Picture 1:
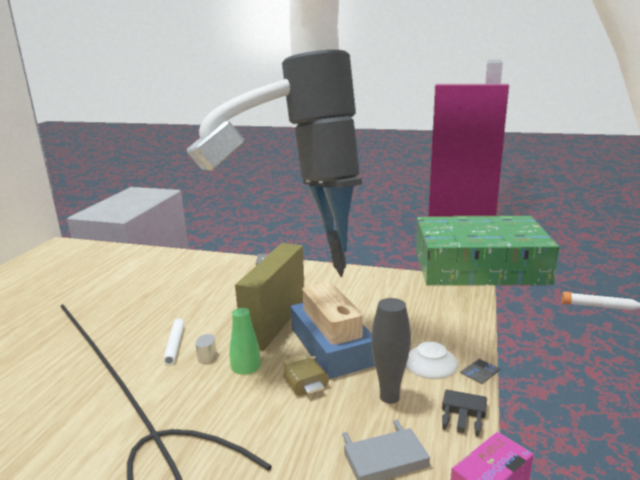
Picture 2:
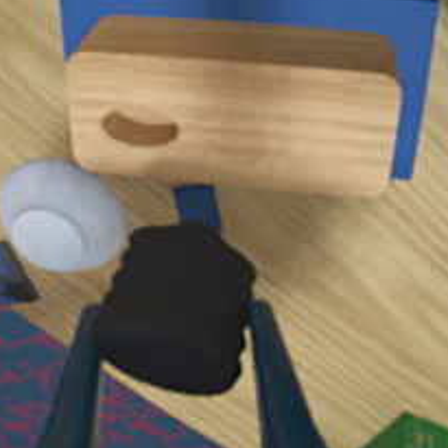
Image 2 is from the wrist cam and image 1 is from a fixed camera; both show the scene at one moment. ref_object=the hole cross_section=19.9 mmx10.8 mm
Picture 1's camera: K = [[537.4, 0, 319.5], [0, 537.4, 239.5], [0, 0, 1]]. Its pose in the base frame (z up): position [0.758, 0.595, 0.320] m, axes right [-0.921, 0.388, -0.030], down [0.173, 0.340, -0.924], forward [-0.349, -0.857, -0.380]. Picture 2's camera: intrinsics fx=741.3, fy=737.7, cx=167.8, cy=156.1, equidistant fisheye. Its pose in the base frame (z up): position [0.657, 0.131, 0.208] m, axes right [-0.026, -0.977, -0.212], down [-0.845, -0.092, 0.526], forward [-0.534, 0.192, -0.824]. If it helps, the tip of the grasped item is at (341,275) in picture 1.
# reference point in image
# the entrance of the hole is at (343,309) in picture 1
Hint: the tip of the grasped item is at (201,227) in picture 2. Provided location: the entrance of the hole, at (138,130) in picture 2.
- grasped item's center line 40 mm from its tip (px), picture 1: (335,239)
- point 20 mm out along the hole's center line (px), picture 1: (343,291)
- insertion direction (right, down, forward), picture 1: [0.03, 0.92, 0.38]
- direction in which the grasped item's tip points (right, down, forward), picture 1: [0.15, 0.91, 0.39]
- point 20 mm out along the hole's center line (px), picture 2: (116,173)
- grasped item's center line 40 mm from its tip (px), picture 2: (168,343)
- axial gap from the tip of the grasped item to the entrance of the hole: 26.3 mm
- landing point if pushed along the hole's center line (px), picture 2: (220,163)
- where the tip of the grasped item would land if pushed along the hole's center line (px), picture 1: (341,299)

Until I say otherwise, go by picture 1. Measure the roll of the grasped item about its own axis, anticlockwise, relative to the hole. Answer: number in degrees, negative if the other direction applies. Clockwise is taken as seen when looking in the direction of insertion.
-16.9

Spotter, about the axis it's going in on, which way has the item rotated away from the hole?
Clockwise

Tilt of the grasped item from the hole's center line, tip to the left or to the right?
right

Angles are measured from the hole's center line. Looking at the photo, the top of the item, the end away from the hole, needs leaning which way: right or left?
right

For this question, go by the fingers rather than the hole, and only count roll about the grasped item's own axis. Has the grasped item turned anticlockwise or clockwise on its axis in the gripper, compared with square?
clockwise

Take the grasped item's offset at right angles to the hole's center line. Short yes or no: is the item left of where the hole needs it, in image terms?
Yes

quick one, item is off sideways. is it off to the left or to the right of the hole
to the left

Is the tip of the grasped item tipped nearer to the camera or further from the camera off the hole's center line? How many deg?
further, 1.1°

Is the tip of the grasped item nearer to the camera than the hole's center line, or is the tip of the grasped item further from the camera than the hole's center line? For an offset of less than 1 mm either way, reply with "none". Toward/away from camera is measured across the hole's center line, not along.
further

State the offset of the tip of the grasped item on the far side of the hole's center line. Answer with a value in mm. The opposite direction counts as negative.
22.0
